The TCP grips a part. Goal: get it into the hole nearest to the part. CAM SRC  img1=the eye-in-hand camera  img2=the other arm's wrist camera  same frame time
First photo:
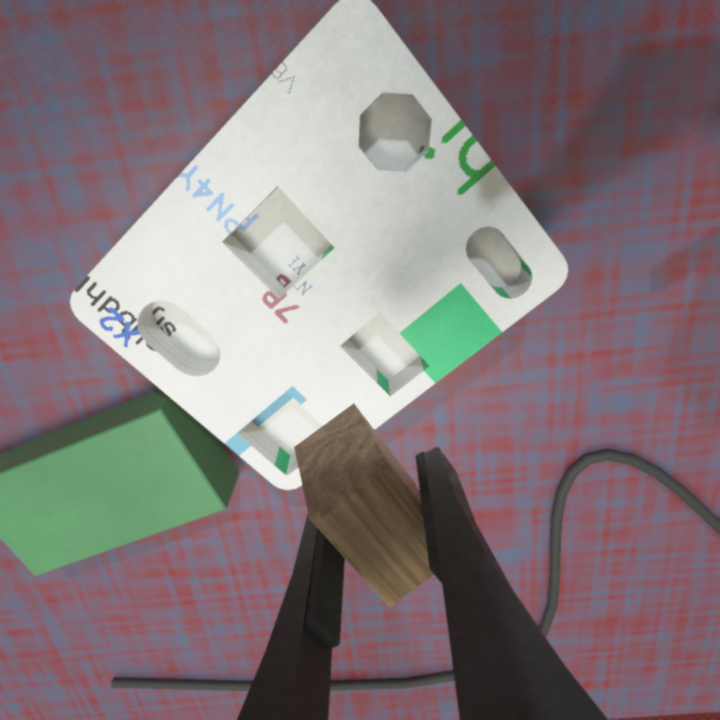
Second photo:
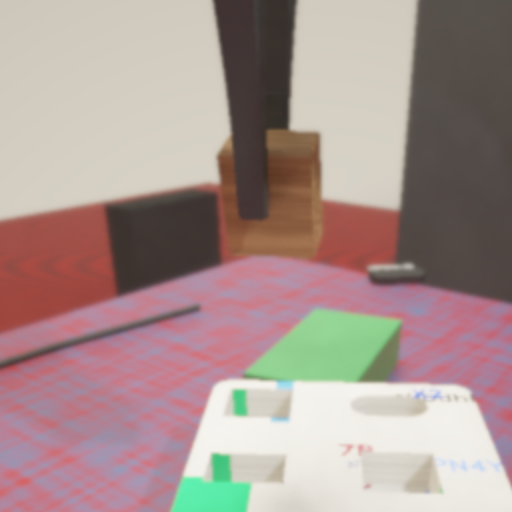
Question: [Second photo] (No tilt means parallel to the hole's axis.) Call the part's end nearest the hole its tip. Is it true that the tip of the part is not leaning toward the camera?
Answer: Yes

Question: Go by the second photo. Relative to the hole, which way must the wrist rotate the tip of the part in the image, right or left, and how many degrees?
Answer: Left, 4 degrees

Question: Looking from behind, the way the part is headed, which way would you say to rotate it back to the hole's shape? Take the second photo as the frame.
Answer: Counterclockwise.

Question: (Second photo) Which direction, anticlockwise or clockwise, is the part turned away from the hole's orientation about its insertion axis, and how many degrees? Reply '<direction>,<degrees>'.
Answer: clockwise,8

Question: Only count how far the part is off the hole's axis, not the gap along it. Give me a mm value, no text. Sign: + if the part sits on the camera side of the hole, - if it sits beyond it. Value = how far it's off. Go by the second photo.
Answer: -1

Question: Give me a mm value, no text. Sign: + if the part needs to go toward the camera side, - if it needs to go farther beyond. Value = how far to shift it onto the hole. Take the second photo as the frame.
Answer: 1

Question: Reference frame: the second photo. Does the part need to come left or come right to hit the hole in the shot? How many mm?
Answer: Left, 10 mm
